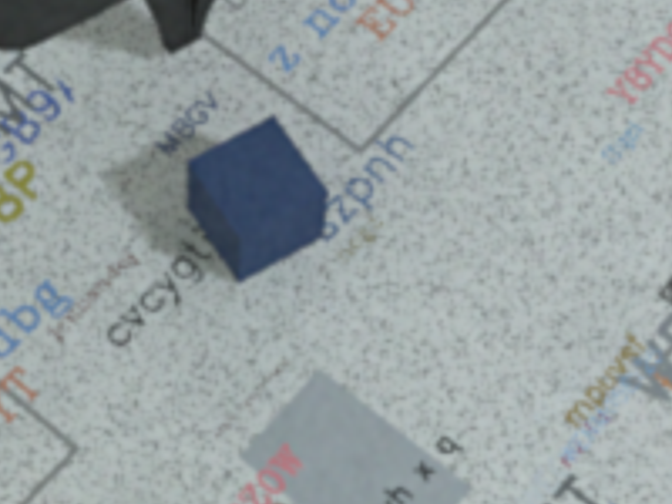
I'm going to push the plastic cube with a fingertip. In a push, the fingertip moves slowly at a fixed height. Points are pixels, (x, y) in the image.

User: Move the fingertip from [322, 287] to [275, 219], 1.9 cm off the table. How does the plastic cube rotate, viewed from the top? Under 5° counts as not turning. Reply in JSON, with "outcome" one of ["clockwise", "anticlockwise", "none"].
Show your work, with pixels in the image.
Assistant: In the image, it goes mostly up.
The center of mass is at [256, 199]. Projected to the push's height, it's at [256, 191].
The push's line passes through the center of mass.
Pushing up, through the center of mass, slides it with almost no turn.
Answer: {"outcome": "none"}
